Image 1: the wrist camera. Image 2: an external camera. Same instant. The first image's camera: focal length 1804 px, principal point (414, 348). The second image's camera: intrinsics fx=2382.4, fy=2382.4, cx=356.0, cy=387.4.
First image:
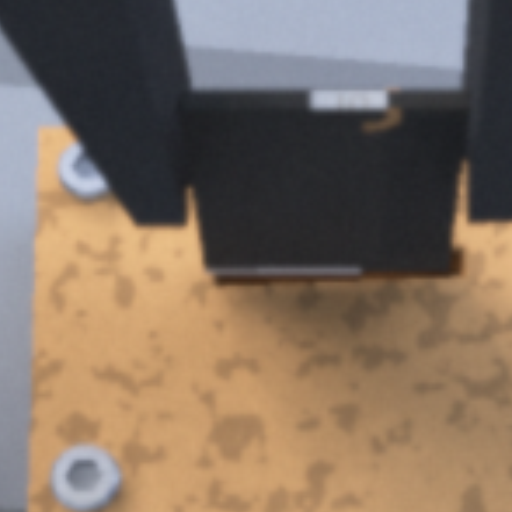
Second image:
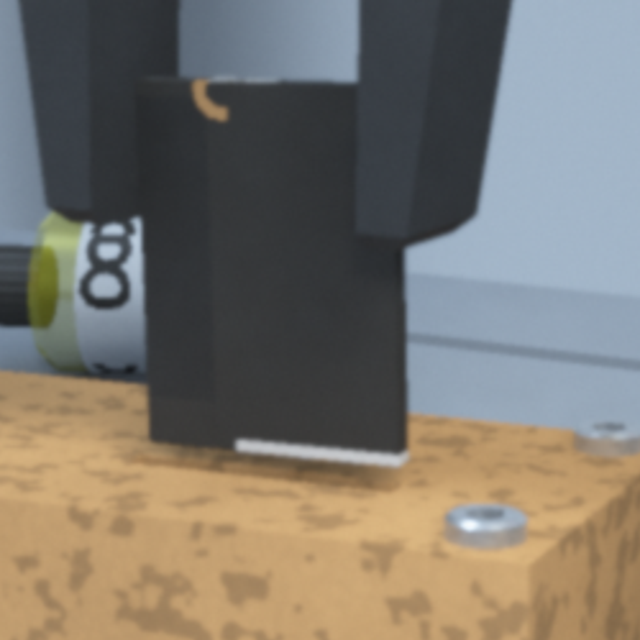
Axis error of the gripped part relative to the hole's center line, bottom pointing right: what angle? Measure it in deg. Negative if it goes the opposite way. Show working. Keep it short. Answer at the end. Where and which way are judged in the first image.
Bottom at (326, 263)
30 mm back along its center line: (325, 111)
If it were straight, that would be at (317, 118)
The difference has a component of 7.9 px right
At about 12.04 px/mm, that's 7.9 / 12.04 = 0.7 mm
Its top leans asin(0.7 / 30) = 1° that way, so its bottom points left
=> -1
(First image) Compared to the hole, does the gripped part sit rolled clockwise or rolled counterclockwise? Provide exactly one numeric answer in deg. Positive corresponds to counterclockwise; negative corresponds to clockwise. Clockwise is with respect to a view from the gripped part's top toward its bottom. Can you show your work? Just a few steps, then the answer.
Across its bottom, its midline runs from (204, 264) to (448, 263)
Matched to the hole, that would run from (204, 267) to (448, 260)
So it's rolled about 2° clockwise
=> -2
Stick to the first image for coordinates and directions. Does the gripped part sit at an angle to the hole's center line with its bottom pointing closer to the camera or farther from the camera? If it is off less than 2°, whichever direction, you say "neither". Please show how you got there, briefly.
Bottom at (326, 263)
30 mm back along its center line: (325, 111)
If it were straight, that would be at (317, 118)
The difference has a component of 7.1 px farther from the camera
At about 10.68 px/mm, that's 7.1 / 10.68 = 0.7 mm
Its top leans asin(0.7 / 30) = 1° that way, so its bottom points closer to the camera
=> neither
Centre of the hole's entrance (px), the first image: (339, 266)
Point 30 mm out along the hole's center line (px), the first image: (332, 124)
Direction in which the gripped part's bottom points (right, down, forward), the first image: [-0.04, 0.38, 0.92]
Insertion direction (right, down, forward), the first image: [-0.02, 0.36, 0.93]
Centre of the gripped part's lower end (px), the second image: (276, 452)
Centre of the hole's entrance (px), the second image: (262, 472)
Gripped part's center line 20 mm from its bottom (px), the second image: (269, 223)
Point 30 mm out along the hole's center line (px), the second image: (262, 125)
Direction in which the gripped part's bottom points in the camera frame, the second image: [0.02, 0.97, 0.23]
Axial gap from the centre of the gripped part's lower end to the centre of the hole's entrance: 1.8 mm
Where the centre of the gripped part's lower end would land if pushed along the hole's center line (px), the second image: (276, 472)
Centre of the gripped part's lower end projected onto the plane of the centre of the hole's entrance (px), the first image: (327, 270)
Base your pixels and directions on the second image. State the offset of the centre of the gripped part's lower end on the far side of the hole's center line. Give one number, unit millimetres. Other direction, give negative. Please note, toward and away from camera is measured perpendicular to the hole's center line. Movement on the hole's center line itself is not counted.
-0.2
